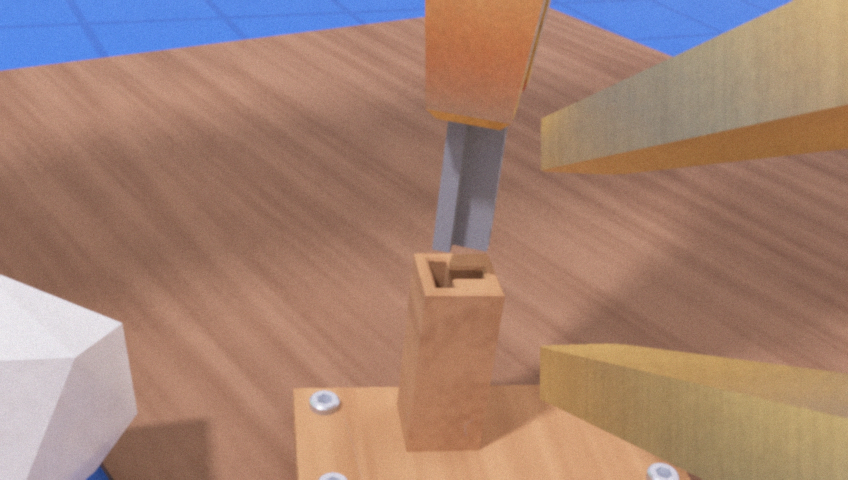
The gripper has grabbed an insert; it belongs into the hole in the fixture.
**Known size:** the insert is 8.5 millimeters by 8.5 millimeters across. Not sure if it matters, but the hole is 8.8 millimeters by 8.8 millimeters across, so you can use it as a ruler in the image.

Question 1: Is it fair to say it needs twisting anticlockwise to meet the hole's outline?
Yes
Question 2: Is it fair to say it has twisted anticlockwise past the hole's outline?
No
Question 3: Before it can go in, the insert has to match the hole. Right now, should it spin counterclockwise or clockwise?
counterclockwise
